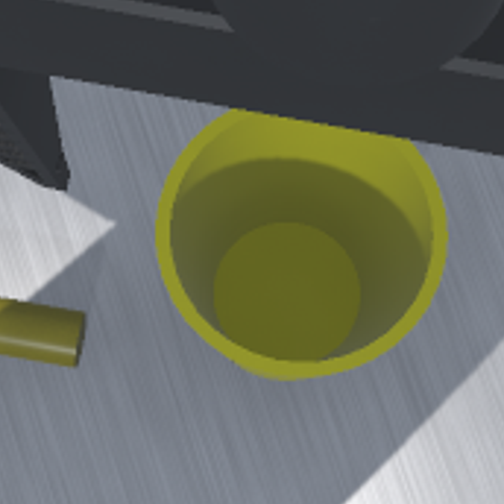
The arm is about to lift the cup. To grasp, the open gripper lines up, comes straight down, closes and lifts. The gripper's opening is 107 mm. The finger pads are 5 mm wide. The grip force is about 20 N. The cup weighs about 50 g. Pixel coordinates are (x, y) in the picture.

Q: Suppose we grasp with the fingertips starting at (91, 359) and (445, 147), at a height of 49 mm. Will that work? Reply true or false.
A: true
